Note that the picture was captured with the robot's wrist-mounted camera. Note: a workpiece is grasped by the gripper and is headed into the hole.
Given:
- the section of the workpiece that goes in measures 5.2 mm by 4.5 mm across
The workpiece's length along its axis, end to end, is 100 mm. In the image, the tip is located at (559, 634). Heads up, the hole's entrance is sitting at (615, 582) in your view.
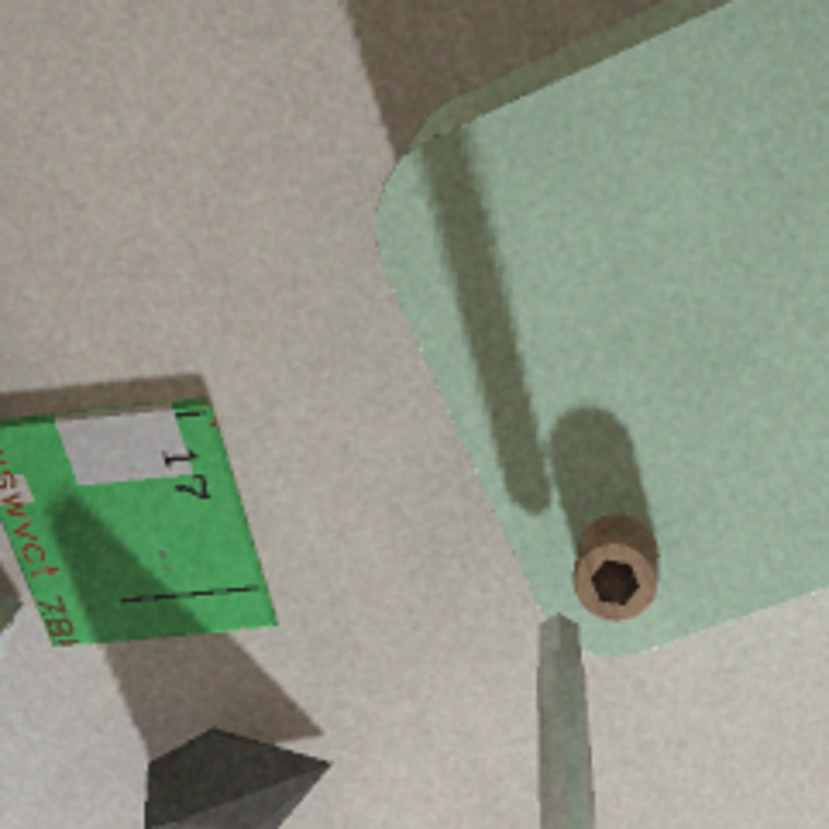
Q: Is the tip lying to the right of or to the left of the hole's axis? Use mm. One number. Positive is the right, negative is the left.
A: -5.3
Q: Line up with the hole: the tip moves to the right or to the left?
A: right
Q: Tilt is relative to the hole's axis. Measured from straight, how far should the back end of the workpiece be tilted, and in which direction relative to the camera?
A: 3.1°, away from the camera
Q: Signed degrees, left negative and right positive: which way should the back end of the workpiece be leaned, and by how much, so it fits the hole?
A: -5.2°
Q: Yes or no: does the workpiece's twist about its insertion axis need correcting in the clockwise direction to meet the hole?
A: No
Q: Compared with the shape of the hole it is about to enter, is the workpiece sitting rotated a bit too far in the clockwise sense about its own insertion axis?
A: Yes
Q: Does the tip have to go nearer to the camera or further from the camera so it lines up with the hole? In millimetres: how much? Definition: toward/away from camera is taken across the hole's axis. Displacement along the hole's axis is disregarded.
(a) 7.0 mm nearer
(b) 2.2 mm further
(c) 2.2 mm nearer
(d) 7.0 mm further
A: a
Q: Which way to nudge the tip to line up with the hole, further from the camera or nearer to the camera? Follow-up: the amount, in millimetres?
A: 7.0 mm nearer
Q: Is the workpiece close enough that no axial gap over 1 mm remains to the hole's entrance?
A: yes
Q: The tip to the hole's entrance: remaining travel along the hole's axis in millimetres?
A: 0.4 mm
